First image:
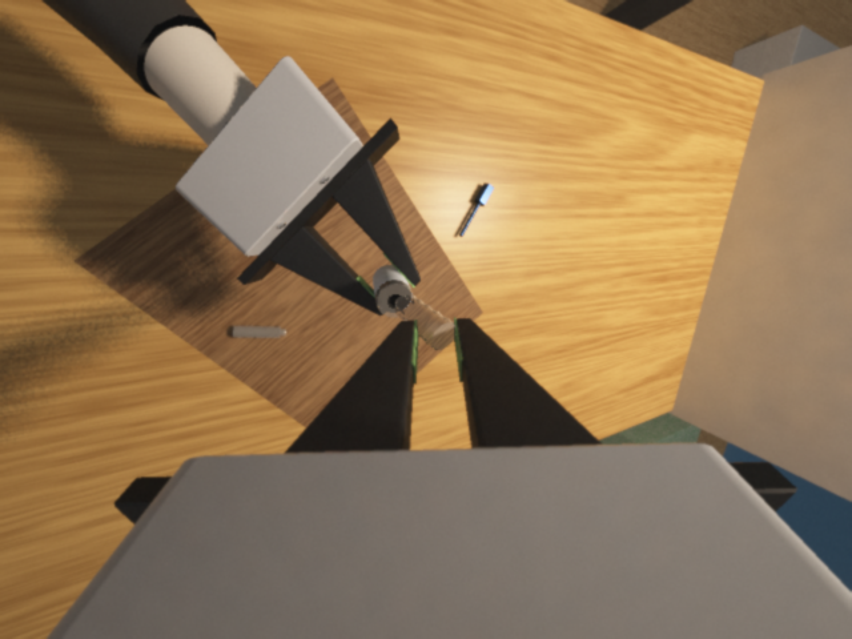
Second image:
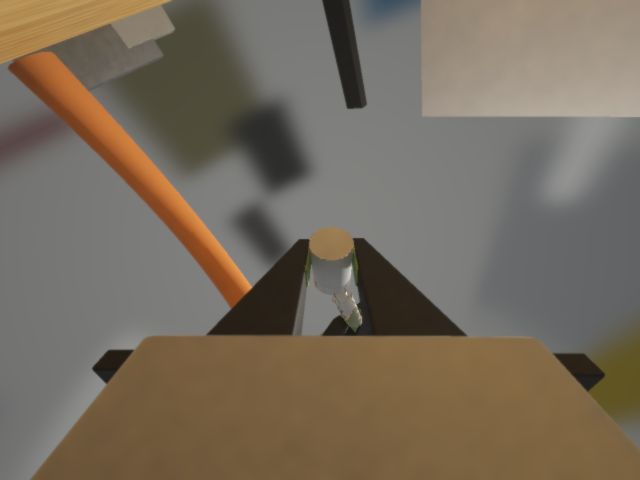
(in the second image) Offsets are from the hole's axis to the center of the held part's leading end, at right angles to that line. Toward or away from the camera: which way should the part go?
Away from the camera
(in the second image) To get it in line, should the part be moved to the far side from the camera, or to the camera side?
To the far side from the camera, 2 mm.
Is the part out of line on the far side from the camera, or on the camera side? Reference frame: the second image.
On the camera side, 2 mm.
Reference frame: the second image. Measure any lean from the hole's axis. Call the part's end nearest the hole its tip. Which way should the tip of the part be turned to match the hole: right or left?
Right
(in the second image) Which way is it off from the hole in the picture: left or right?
Right
